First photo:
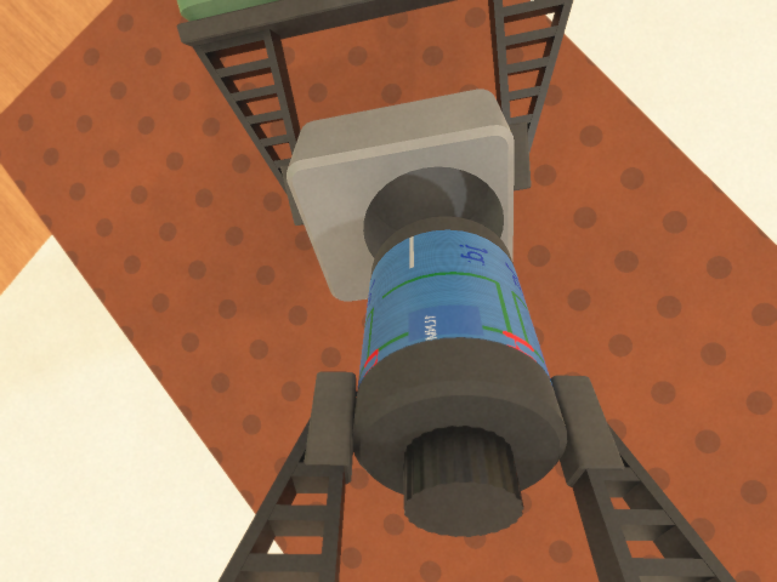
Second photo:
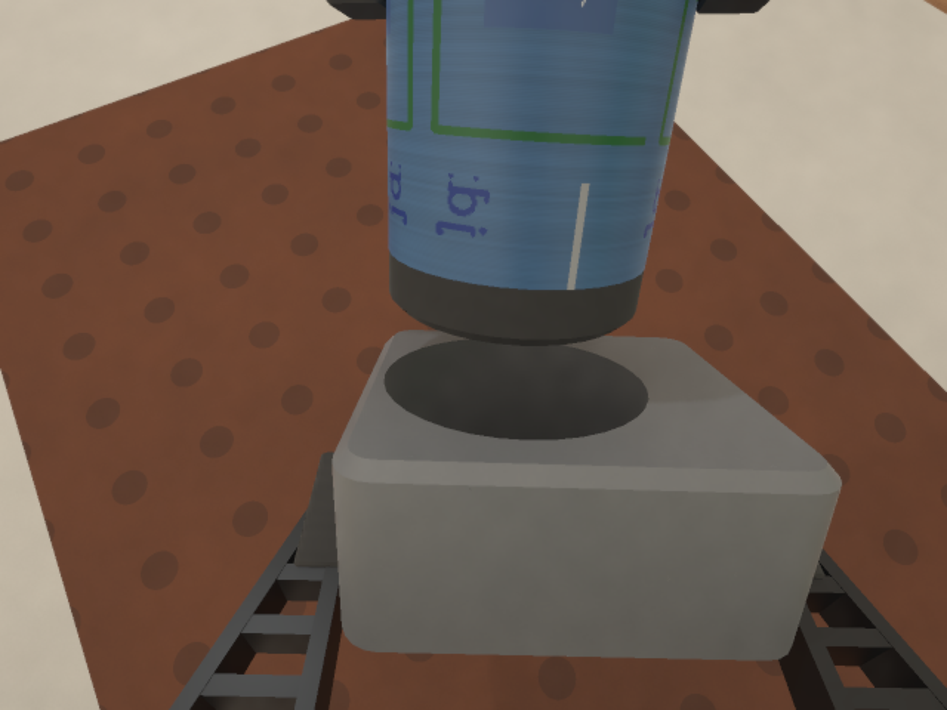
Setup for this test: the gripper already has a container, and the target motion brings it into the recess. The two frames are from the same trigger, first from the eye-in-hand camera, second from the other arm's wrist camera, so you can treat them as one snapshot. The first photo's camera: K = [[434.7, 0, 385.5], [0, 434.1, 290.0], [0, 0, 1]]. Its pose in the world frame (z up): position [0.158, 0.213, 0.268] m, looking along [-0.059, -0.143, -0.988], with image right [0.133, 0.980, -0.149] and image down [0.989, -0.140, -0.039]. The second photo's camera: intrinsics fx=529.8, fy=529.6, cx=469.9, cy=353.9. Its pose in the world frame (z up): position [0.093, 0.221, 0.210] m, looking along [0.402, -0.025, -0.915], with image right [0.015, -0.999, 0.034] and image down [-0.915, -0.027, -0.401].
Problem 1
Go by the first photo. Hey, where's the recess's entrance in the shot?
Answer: [433, 230]
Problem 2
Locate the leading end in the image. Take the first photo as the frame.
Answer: [440, 274]
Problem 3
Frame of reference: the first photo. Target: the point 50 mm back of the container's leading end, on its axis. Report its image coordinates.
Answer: [451, 391]
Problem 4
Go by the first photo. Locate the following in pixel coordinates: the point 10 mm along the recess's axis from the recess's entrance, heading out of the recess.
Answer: [435, 248]
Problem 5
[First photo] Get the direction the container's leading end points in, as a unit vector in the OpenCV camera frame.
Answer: [0.04, -0.63, 0.78]
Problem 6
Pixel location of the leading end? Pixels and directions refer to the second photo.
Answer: [510, 300]
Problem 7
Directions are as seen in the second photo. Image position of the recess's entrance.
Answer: [514, 377]
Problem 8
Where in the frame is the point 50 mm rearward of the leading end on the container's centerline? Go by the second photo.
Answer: [537, 4]
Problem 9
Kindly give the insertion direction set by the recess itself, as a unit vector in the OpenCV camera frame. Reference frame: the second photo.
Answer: [-0.03, 0.94, 0.33]
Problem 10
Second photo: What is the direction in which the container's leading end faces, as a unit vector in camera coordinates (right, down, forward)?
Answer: [-0.05, 0.90, 0.42]
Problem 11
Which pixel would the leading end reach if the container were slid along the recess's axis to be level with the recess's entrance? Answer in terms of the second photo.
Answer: [507, 359]
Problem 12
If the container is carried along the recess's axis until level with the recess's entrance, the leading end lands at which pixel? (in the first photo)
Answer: [437, 252]
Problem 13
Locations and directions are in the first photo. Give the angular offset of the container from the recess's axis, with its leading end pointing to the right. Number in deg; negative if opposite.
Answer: +1
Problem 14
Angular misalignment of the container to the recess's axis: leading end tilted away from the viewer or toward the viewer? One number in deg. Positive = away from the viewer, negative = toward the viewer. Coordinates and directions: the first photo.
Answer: +6
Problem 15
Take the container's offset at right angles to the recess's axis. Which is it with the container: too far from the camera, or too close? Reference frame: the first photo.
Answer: Too far from the camera, 9.9 mm.
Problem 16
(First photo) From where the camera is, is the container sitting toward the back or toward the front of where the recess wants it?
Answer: back
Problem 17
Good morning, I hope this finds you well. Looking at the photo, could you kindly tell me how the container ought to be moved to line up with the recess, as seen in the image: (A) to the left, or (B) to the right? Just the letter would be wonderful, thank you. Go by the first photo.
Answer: A
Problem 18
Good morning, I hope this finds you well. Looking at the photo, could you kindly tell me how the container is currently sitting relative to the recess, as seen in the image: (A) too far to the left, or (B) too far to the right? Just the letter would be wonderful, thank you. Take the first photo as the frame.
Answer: B
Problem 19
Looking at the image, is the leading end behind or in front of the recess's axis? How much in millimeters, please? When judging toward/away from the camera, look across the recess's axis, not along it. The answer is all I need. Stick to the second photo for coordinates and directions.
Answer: Behind, 9.8 mm
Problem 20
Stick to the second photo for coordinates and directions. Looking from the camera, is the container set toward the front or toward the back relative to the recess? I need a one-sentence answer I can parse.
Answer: It is set toward the back.
